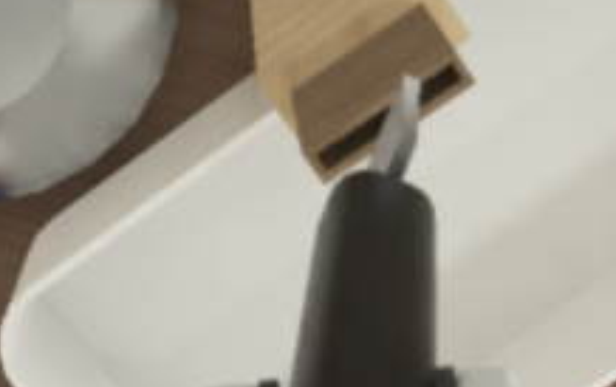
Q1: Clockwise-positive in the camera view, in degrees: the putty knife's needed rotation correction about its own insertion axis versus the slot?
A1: 35°

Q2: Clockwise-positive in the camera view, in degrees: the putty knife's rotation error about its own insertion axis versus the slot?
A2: -35°

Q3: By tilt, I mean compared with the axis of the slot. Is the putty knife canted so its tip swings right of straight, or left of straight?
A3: Right

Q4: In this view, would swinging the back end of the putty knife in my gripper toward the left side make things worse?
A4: Yes

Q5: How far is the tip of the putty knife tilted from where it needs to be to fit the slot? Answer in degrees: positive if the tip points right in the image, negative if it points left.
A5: +7°

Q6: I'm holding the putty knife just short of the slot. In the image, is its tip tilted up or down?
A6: Up

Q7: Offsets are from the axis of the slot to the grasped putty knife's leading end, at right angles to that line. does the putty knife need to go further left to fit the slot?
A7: no

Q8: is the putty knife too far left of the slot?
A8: yes

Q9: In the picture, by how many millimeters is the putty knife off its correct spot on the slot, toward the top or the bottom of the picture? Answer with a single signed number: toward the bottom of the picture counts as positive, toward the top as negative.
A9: +1 mm

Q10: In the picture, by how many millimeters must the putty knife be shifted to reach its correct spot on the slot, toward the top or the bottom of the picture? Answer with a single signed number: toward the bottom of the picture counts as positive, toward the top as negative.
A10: -1 mm
